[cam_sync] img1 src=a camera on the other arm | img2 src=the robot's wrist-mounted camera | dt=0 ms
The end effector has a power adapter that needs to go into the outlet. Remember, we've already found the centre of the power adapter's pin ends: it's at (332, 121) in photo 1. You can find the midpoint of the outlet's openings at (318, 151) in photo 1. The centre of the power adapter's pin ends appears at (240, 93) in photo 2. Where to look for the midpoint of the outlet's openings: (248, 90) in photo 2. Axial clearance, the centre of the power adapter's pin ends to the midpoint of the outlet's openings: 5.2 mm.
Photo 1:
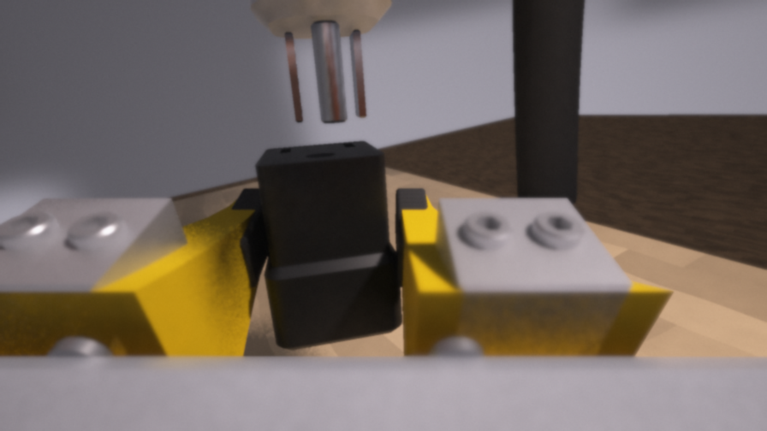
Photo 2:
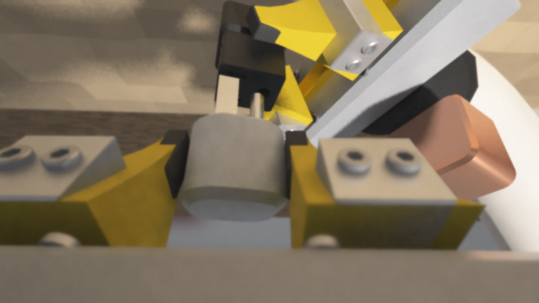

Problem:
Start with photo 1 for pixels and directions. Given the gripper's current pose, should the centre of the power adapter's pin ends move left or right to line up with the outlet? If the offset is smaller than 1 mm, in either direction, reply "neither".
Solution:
Left
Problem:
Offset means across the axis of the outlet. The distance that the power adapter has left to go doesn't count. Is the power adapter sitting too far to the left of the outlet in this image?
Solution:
No
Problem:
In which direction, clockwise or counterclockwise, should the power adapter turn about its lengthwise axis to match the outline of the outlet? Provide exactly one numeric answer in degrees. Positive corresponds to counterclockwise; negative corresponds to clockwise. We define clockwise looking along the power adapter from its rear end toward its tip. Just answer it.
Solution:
1
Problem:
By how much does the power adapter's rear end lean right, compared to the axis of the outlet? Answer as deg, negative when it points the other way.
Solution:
0
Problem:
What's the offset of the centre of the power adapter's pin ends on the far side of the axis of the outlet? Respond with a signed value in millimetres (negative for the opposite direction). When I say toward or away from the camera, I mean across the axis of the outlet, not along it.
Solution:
3
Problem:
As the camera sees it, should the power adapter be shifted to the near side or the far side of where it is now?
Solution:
the near side
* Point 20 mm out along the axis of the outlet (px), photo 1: (305, 36)
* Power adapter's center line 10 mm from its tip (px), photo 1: (327, 66)
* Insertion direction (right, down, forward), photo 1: [0.06, 0.95, 0.30]
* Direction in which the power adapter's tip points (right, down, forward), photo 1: [0.06, 0.95, 0.30]
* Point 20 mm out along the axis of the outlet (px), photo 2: (246, 135)
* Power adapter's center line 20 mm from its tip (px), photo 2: (237, 141)
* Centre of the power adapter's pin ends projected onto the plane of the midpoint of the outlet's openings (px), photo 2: (241, 82)
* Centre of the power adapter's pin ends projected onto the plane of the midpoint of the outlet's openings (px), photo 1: (335, 147)
